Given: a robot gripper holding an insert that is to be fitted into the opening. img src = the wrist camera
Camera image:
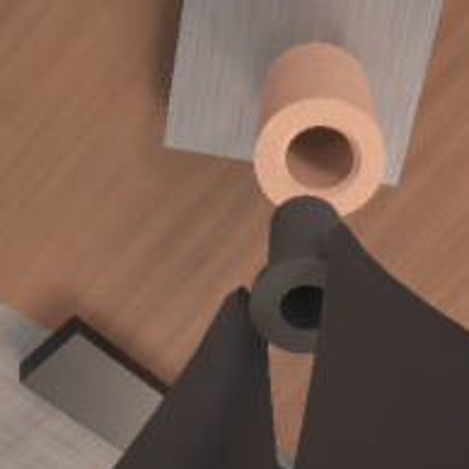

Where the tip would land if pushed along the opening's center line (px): (304, 171)
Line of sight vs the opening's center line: 23°
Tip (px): (305, 227)
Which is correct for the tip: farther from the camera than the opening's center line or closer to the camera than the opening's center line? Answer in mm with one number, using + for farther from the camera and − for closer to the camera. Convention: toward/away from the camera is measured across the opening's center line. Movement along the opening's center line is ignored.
+1.9
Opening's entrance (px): (319, 160)
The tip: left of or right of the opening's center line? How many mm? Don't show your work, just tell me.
2.7 mm left
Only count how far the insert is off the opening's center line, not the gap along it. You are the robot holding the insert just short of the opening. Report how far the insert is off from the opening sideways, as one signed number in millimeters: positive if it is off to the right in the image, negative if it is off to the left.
-2.7 mm
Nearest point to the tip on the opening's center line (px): (323, 215)
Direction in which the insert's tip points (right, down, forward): [0.00, -0.45, 0.89]
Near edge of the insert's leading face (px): (304, 195)
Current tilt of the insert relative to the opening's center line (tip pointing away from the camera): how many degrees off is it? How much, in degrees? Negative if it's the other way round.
0
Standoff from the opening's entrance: 21.4 mm
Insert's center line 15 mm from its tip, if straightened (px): (306, 278)
